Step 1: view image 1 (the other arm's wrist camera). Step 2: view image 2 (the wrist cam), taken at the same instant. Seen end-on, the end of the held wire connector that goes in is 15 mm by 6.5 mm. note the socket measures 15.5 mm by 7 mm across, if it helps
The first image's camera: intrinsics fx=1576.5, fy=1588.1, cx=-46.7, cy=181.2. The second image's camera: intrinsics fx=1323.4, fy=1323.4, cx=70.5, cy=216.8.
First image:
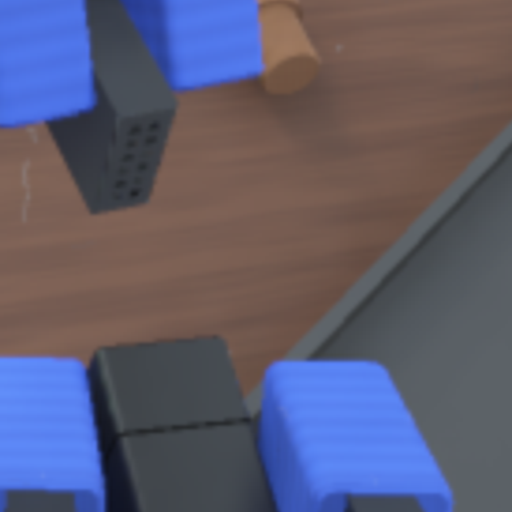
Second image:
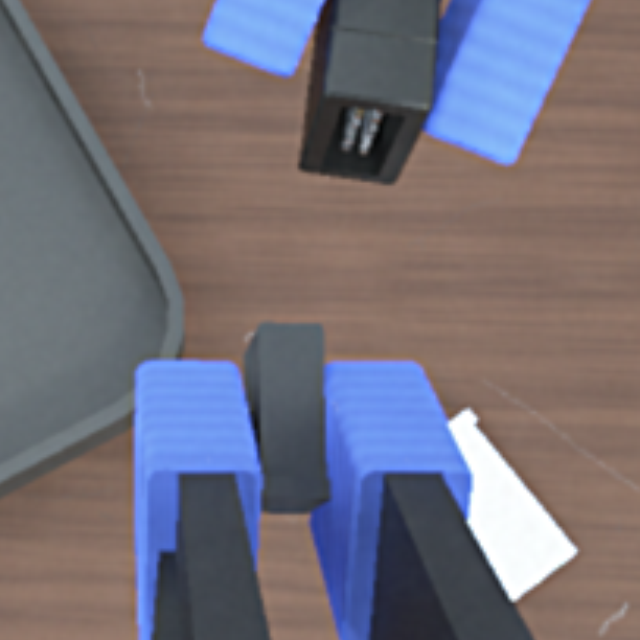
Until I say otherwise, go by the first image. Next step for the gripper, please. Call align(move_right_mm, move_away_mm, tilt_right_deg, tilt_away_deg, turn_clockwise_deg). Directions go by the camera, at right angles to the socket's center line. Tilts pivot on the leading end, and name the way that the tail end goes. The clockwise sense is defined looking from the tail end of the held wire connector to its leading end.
align(-6.1, -1.8, 9, -2, -1)
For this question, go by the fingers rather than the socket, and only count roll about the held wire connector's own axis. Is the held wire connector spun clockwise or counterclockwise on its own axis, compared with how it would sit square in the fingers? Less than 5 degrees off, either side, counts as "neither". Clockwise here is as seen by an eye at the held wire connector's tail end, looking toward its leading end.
neither
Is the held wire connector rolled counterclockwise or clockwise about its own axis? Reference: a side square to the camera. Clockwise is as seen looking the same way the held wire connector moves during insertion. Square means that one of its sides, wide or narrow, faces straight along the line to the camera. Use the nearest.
Counterclockwise
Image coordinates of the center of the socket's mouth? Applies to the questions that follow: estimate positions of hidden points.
[133, 395]
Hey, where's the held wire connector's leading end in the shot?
[134, 162]
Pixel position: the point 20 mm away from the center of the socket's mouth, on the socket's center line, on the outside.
[83, 210]
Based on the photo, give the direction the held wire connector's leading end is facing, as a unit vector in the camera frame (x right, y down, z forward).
[0.32, 0.74, -0.59]
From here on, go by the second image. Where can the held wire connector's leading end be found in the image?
[281, 338]
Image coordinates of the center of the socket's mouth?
[361, 143]
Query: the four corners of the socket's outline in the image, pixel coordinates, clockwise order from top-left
[341, 106], [406, 116], [378, 176], [320, 167]
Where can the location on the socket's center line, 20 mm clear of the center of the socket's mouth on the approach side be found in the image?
[344, 306]
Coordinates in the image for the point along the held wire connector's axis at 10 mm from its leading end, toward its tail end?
[282, 432]
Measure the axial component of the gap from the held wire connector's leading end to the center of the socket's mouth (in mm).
24.8 mm
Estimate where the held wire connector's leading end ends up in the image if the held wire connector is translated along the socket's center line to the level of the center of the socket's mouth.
[306, 132]
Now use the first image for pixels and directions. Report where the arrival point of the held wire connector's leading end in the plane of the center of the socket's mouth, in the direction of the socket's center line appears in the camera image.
[201, 386]
